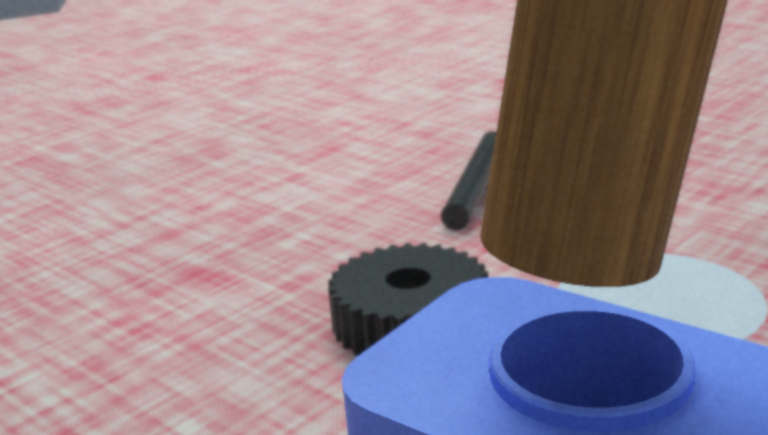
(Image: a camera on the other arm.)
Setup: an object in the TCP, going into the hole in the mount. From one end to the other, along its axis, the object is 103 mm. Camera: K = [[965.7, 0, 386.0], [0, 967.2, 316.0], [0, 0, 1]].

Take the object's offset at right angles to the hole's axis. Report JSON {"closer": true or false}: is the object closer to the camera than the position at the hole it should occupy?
{"closer": false}
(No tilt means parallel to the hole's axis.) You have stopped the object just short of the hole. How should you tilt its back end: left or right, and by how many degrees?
Left, 9°
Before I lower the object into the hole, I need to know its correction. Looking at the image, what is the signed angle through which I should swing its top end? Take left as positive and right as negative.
9°
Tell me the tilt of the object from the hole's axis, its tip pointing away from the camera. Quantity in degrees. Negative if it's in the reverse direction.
-5
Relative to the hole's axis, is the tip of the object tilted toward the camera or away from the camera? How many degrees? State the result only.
toward, 5 degrees
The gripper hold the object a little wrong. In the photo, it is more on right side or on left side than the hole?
Left side
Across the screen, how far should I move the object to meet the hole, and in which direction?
3.7 mm to the right
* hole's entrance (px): [590, 355]
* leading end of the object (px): [569, 248]
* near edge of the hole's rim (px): [589, 407]
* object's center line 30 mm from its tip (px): [612, 38]
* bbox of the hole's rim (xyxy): [501, 311, 683, 407]
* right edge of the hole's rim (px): [683, 359]
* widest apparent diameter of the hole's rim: 183 px
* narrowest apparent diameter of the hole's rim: 96 px
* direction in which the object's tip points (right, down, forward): [-0.10, 0.89, 0.45]
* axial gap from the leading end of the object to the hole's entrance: 17.4 mm
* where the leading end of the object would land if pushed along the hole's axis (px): [566, 349]
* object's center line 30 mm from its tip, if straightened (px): [576, 40]
